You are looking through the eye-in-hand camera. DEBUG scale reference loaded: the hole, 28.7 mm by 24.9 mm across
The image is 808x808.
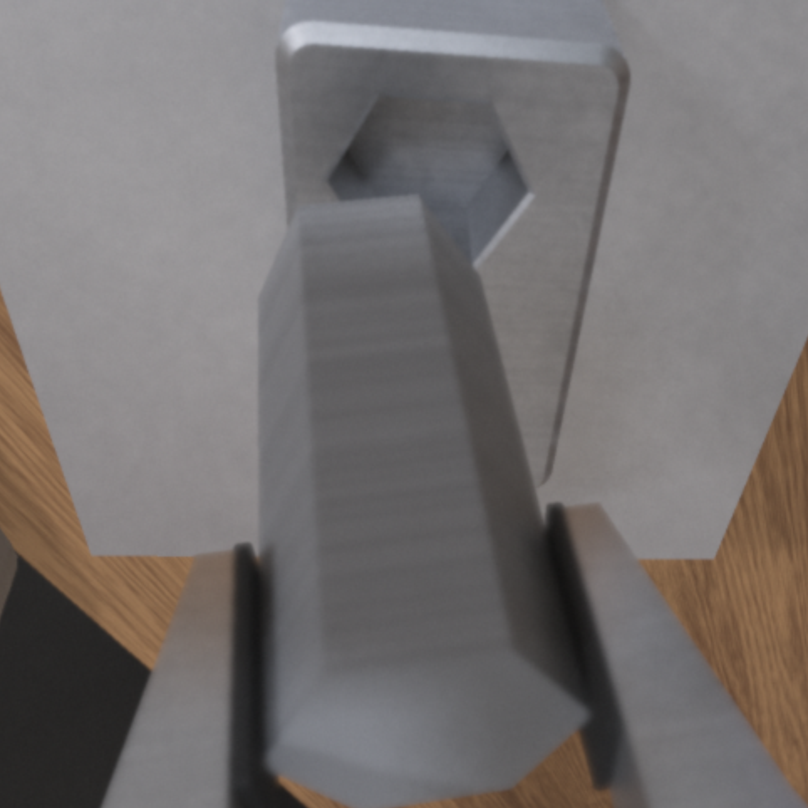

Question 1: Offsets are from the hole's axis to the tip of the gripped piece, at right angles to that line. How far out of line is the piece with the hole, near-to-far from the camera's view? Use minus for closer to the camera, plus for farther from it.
+2.1 mm

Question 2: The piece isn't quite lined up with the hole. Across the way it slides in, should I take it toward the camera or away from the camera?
toward

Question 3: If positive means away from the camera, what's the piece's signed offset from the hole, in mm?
+2.1 mm

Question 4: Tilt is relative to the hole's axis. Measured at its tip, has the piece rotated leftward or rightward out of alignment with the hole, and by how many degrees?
Leftward, 5.2°

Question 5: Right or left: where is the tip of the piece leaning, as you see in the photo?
left

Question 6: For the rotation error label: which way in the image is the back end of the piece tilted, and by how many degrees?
Right, 5.2°

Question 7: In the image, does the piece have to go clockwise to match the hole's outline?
Yes.

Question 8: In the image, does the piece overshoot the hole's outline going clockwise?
No.

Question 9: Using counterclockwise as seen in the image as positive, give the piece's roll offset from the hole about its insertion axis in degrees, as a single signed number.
6.2

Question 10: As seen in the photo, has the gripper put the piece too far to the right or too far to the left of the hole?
It has put it too far to the left.

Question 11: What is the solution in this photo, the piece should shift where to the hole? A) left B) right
B
